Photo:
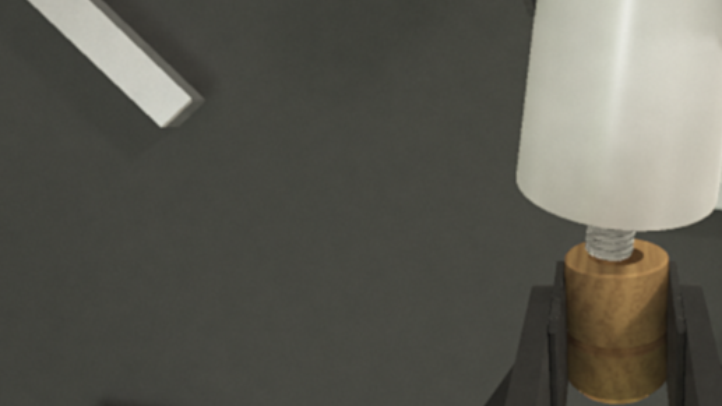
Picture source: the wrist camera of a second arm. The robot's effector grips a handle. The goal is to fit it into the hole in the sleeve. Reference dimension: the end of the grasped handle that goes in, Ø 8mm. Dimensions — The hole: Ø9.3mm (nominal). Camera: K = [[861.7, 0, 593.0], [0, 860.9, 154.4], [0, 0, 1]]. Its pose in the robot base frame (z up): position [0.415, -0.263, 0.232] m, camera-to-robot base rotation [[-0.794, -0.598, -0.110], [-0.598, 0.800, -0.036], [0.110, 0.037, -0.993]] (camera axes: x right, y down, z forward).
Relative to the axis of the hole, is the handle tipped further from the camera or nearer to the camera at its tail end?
Nearer
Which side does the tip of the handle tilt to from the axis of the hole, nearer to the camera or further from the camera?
Further
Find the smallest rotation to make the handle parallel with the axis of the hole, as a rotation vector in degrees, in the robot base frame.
[5, 6, 6]
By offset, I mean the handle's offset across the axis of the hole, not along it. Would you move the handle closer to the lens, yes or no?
No
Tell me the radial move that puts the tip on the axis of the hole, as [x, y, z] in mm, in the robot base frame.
[-0.8, -2.0, -4.5]
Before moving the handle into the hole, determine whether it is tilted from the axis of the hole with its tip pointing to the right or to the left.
Left
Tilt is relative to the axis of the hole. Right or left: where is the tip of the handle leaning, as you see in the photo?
left
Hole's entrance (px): (616, 255)
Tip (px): (608, 249)
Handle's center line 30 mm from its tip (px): (630, 72)
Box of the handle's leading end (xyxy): [585, 238, 631, 261]
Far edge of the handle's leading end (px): (608, 238)
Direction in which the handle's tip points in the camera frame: [-0.10, 0.92, 0.37]
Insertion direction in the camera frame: [0.01, 0.97, 0.26]
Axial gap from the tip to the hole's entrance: 2.9 mm
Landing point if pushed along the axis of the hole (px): (608, 266)
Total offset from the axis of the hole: 5.0 mm
